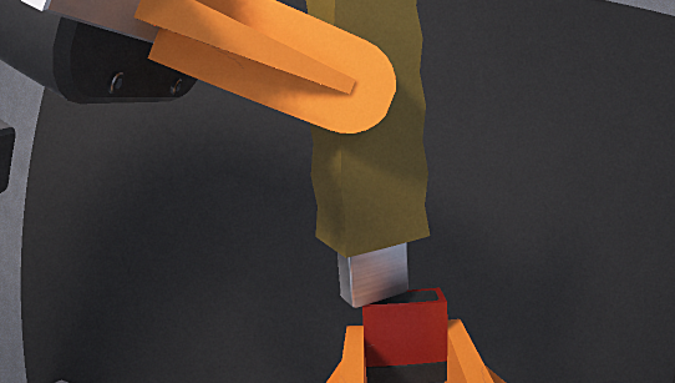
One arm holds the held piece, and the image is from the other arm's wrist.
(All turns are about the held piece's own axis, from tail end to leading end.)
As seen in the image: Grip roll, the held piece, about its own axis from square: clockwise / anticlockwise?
anticlockwise
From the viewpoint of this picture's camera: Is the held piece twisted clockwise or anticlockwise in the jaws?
anticlockwise
